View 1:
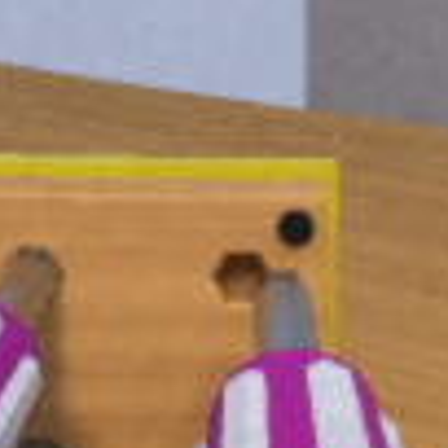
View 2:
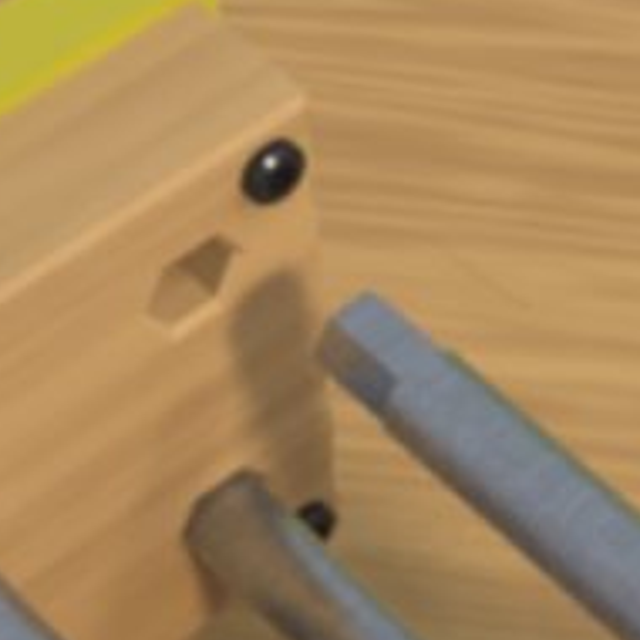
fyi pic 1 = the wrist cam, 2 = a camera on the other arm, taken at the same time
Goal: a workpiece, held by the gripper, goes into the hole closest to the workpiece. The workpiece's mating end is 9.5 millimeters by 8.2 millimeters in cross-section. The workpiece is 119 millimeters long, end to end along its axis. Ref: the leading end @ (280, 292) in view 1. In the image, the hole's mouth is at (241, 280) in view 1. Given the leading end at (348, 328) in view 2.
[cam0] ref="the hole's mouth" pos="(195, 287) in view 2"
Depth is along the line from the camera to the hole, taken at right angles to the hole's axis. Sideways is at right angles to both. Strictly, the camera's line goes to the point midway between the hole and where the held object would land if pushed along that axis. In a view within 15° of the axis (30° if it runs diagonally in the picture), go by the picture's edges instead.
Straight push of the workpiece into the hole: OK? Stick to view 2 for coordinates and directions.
Not yet. Shift the workpiece 7 mm toward the bottom of the picture and 1 mm to the near side. Then guide it straight in.
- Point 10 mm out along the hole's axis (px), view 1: (240, 295)
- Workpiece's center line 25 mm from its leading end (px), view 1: (285, 336)
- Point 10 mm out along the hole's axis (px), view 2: (264, 351)
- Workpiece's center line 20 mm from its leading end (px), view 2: (498, 460)
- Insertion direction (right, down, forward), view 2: [-0.68, -0.54, 0.50]
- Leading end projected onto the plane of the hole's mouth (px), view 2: (250, 240)
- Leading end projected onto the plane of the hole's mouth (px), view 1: (279, 272)
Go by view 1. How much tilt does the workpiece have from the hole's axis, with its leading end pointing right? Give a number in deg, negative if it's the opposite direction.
-1
